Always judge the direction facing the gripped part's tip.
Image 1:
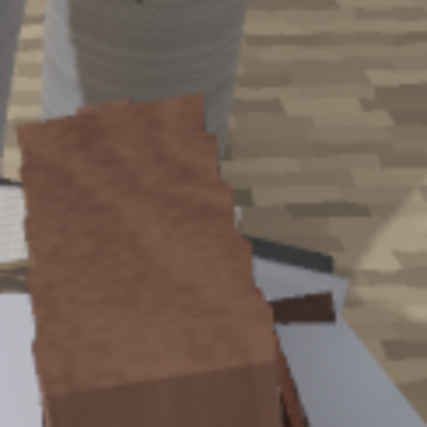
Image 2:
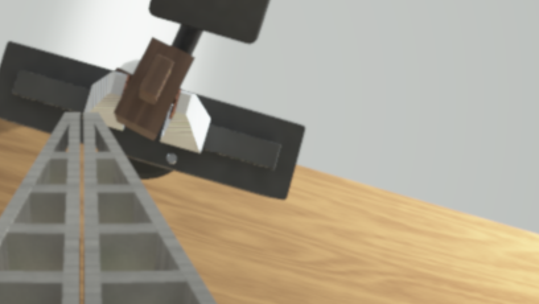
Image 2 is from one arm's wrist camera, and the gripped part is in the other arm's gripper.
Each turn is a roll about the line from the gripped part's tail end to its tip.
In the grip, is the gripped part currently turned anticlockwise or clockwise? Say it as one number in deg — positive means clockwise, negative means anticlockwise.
10.5
